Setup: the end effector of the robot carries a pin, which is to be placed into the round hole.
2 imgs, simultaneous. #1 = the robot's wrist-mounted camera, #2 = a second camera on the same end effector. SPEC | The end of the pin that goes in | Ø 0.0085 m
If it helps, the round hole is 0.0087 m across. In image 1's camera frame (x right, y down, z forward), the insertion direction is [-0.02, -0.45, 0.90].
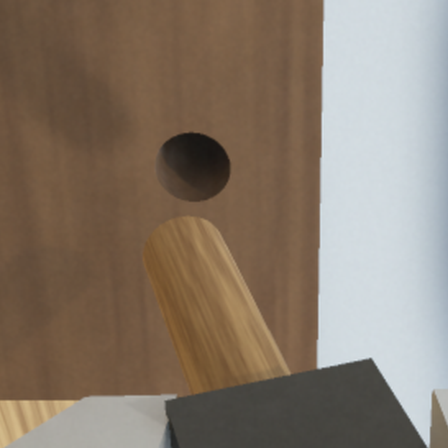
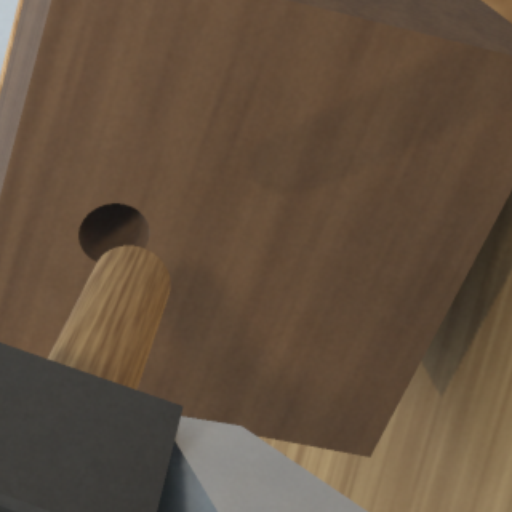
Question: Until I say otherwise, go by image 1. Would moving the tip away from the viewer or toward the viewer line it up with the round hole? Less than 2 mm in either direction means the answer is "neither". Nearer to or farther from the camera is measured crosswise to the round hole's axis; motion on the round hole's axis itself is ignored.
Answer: Toward
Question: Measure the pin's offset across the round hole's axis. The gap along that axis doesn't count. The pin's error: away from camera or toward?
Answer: Away from the camera.
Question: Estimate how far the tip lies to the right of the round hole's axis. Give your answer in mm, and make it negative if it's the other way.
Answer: 0.6
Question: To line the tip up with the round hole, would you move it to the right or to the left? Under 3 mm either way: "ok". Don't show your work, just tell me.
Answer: ok
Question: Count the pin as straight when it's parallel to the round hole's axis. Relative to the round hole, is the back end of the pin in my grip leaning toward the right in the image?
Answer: Yes
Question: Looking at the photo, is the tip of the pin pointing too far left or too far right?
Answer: It's pointing too far left.
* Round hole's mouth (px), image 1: (192, 167)
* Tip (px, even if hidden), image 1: (182, 248)
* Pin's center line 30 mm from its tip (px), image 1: (261, 431)
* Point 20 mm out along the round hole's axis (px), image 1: (176, 249)
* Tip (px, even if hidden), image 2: (132, 278)
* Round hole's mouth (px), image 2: (114, 234)
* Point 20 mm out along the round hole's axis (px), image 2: (129, 329)
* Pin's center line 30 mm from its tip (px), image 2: (68, 429)
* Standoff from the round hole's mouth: 14.5 mm
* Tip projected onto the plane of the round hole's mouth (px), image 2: (120, 214)
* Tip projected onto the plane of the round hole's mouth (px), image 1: (193, 190)
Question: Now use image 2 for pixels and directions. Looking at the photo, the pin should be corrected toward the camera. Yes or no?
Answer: No
